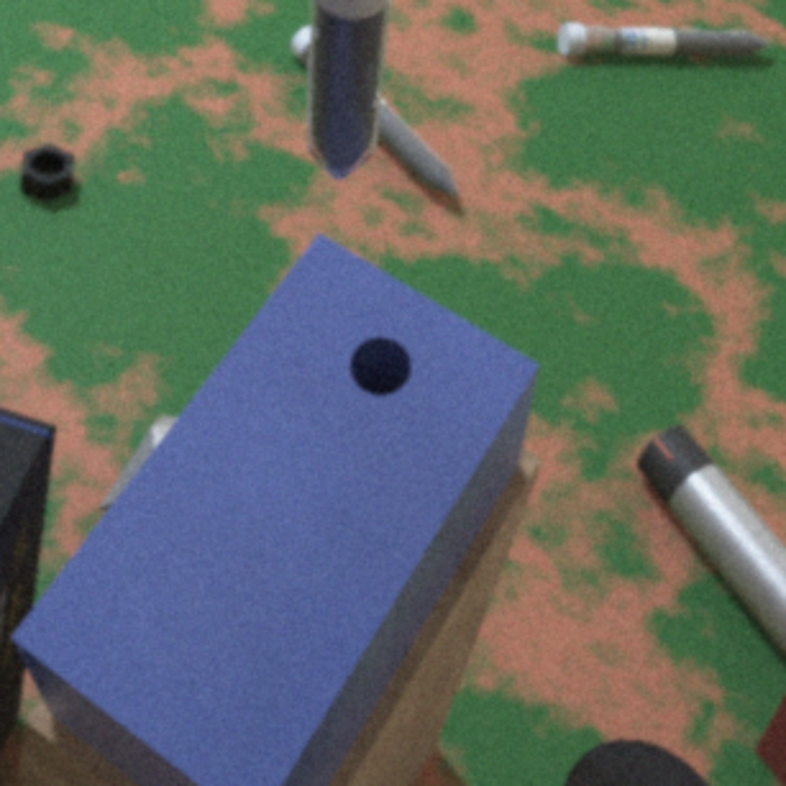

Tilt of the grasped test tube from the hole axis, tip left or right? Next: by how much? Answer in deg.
3° left

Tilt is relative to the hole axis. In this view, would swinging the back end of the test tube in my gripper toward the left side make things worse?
No

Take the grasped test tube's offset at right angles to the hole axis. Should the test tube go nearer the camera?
Yes

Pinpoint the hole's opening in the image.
(380, 365)

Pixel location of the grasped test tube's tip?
(339, 172)

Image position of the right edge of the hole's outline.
(411, 366)

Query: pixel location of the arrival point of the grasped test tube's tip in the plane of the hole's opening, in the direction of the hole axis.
(341, 360)
